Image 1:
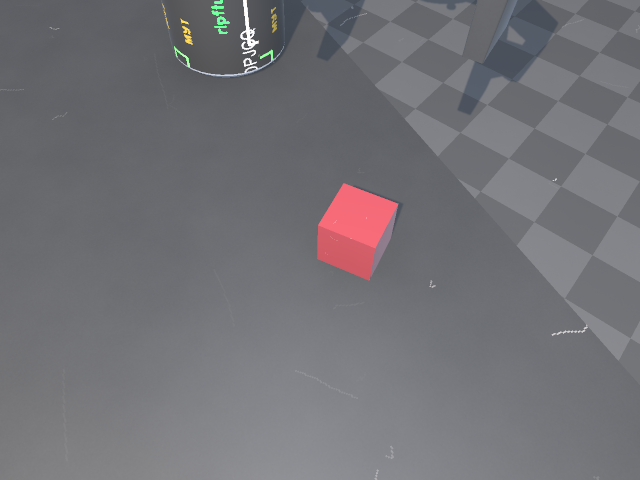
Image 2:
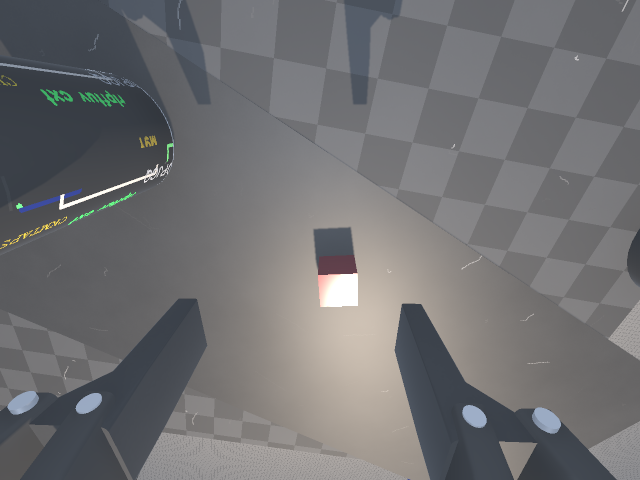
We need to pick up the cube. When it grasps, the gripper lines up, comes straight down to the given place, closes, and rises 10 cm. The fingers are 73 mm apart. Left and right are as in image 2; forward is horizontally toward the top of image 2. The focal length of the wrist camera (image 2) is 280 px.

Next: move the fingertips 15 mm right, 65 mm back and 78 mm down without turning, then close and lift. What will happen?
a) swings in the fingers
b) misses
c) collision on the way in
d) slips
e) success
b
